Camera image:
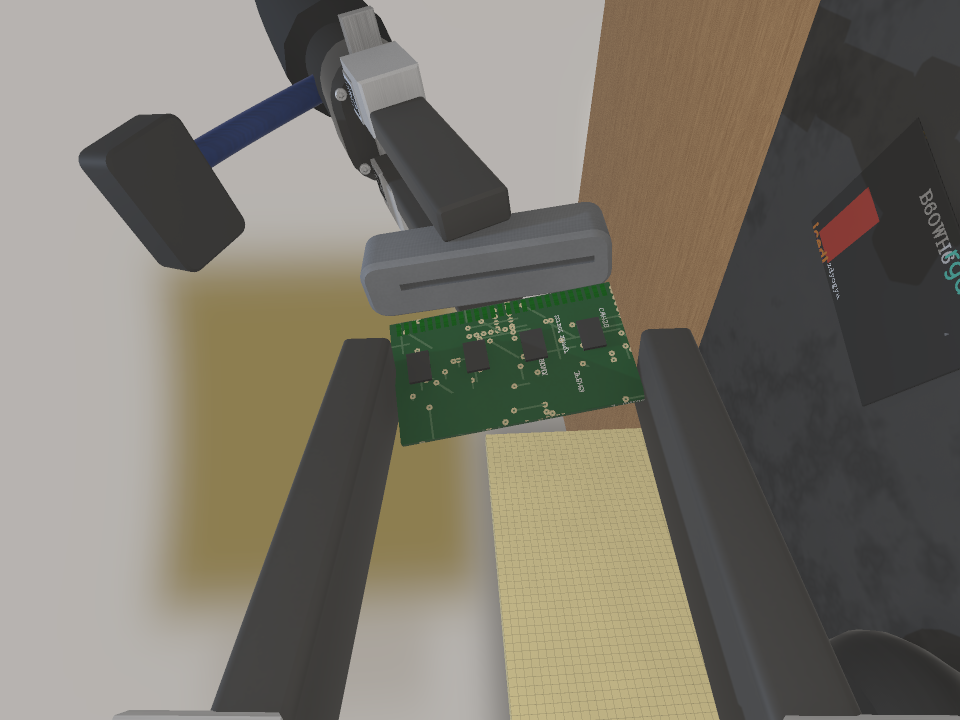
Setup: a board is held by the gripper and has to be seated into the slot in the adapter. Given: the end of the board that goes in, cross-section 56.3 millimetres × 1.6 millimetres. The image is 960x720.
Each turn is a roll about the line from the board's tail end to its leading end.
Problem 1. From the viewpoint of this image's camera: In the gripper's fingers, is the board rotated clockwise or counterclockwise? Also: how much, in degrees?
3° counterclockwise
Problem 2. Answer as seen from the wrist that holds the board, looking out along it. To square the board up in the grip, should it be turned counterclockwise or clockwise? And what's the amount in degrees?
3° clockwise
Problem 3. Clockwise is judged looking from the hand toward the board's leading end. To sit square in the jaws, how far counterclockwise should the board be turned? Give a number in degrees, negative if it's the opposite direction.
-3
